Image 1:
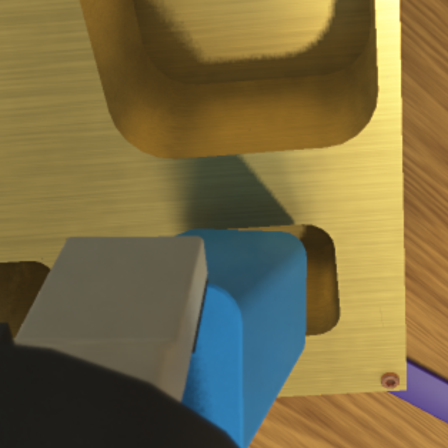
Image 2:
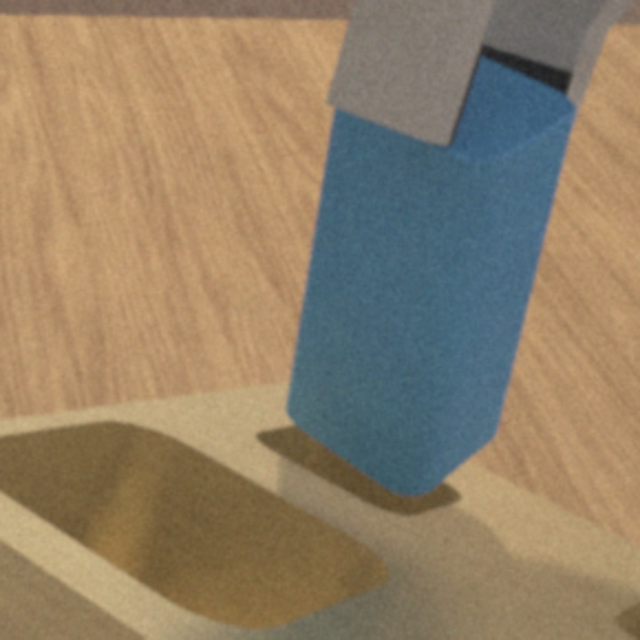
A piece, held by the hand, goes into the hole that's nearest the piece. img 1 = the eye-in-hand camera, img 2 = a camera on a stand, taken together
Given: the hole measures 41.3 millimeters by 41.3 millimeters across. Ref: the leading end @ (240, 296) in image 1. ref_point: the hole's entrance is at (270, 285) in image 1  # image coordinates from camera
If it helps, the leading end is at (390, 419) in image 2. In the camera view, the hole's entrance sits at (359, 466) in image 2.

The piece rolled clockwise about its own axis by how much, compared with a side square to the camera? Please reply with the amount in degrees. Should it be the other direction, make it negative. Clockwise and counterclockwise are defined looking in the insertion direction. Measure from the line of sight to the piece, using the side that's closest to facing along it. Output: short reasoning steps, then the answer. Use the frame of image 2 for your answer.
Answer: Across its leading end, its midline runs from (326, 376) to (459, 464)
Square to the camera, that would run from (310, 398) to (473, 441)
So it's rolled about 28° clockwise
=> 28
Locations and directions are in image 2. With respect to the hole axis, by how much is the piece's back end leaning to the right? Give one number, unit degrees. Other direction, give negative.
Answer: -5
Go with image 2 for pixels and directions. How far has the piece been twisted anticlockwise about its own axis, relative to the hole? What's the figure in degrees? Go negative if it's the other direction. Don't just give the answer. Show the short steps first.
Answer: Across its leading end, its midline runs from (326, 376) to (459, 464)
Matched to the hole, that would run from (323, 379) to (463, 462)
So it's rolled about 4° clockwise
=> -4
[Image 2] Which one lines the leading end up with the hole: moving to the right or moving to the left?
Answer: left
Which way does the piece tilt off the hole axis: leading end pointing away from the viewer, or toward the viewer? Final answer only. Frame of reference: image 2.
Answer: away
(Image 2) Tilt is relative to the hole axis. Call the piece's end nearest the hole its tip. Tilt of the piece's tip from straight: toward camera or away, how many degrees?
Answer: Away, 26°
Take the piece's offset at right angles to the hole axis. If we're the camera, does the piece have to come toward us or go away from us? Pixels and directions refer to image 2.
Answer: away from us
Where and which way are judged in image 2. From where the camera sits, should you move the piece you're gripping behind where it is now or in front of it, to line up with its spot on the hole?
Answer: Behind
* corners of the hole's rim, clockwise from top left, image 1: (190, 231), (332, 222), (342, 333), (214, 341)
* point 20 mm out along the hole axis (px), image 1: (266, 326)
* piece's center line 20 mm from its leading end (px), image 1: (223, 311)
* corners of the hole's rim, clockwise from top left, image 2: (242, 434), (324, 419), (473, 496), (399, 520)
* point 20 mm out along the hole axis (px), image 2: (385, 385)
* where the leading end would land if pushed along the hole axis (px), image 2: (369, 483)
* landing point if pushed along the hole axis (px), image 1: (244, 265)
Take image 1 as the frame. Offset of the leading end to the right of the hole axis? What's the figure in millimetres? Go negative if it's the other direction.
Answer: -8.3
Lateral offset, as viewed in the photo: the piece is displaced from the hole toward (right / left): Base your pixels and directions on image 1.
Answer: Left
